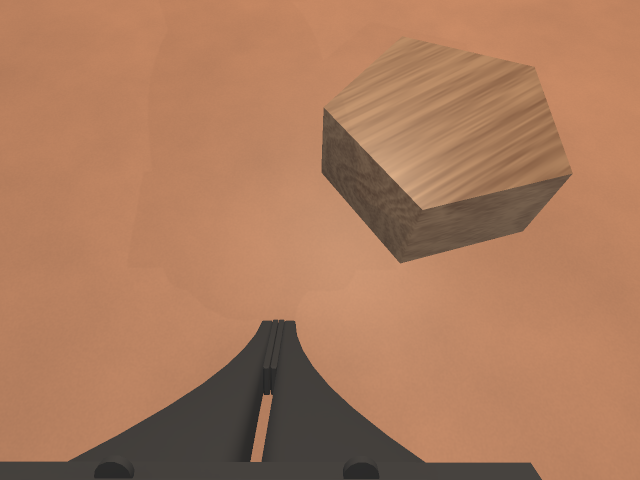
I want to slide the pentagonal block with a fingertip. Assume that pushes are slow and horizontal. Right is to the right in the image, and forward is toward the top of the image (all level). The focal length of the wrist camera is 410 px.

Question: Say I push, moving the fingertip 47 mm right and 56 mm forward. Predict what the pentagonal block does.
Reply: It slides along with almost no turn.

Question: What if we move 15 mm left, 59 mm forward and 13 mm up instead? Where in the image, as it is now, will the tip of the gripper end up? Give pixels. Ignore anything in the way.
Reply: [242, 153]

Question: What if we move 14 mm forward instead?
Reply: [281, 287]

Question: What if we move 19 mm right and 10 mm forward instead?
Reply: [340, 299]

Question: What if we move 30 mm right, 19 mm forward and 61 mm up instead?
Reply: [417, 140]
